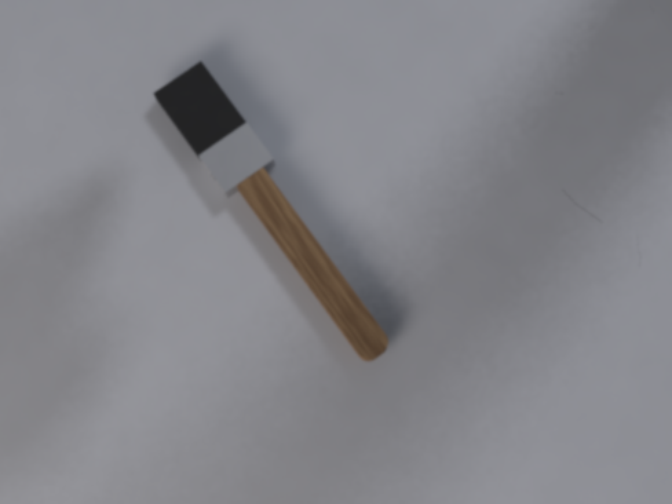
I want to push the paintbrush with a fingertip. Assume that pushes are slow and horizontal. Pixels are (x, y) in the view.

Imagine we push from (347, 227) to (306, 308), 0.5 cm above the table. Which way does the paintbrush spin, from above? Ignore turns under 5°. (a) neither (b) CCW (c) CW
c

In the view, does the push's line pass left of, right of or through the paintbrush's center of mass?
Right of it

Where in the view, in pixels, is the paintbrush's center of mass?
(262, 195)
